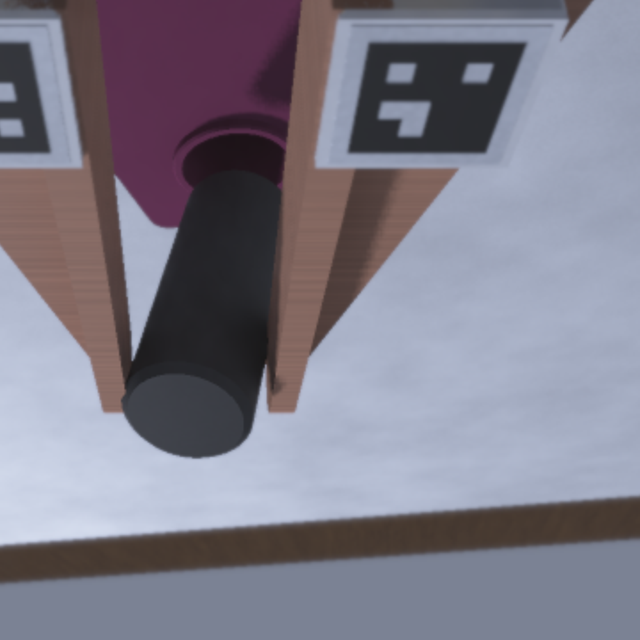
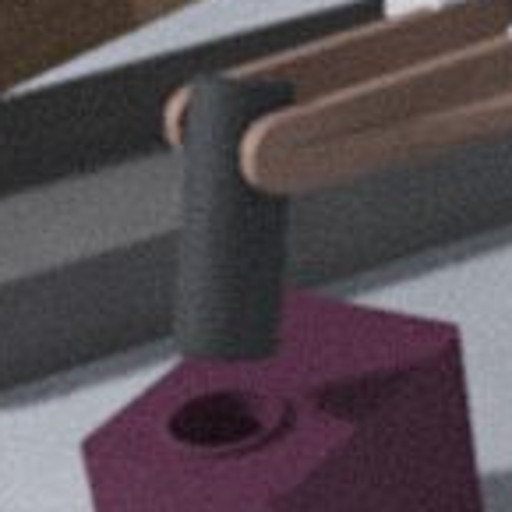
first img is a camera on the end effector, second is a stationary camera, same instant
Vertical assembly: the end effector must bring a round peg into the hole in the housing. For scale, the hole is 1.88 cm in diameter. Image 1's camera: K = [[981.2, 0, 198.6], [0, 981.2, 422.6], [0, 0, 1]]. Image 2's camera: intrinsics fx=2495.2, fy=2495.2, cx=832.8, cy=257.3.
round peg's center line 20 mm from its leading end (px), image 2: [233, 241]
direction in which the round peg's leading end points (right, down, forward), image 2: [-0.08, 0.99, 0.07]
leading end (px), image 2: [226, 355]
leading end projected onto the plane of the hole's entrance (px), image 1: [237, 157]
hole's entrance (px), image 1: [235, 167]
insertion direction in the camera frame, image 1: [-0.03, -0.93, 0.37]
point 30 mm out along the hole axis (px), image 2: [195, 267]
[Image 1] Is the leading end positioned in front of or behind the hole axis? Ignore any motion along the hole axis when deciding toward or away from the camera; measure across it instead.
in front
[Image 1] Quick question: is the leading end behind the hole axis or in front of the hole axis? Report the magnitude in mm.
2.8 mm in front
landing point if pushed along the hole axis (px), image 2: [236, 411]
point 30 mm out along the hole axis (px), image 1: [243, 321]
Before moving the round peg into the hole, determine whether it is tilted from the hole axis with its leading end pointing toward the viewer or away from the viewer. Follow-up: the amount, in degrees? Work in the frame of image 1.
23° away
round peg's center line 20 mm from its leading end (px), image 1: [220, 287]
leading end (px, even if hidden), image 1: [240, 214]
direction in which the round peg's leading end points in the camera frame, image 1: [0.18, -0.71, 0.68]
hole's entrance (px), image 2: [222, 417]
